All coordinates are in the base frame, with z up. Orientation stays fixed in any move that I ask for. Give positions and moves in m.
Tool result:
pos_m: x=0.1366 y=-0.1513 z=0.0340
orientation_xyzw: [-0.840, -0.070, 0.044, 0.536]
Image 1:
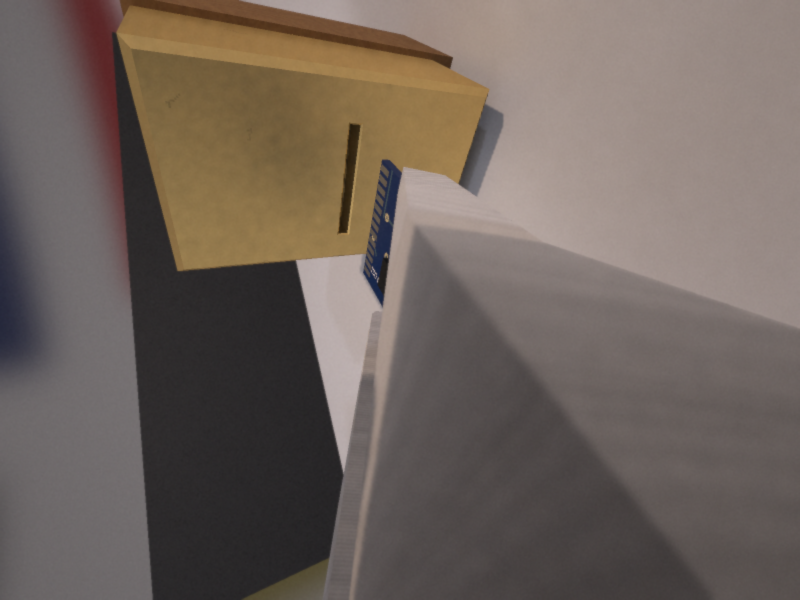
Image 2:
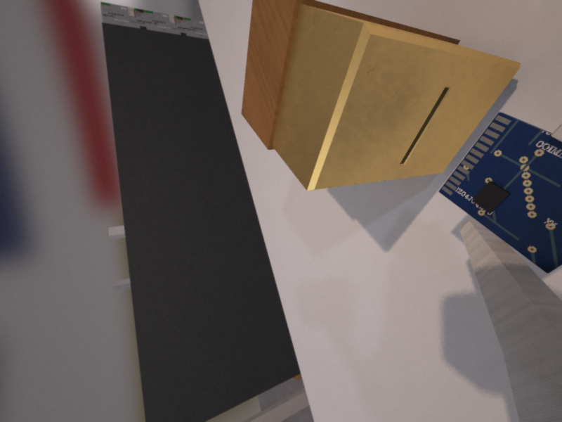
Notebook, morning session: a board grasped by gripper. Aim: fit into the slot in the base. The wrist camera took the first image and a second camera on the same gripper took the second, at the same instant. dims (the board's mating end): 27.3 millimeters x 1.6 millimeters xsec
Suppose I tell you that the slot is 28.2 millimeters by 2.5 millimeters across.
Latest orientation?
[-0.840, -0.070, 0.044, 0.536]
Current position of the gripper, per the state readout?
x=0.1366 y=-0.1513 z=0.0340
